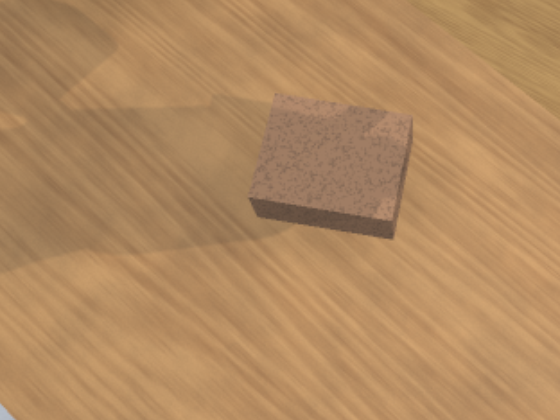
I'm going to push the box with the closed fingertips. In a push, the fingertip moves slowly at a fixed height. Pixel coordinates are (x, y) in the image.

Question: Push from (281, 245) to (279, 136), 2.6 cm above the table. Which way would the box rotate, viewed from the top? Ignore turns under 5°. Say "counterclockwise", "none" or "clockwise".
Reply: clockwise
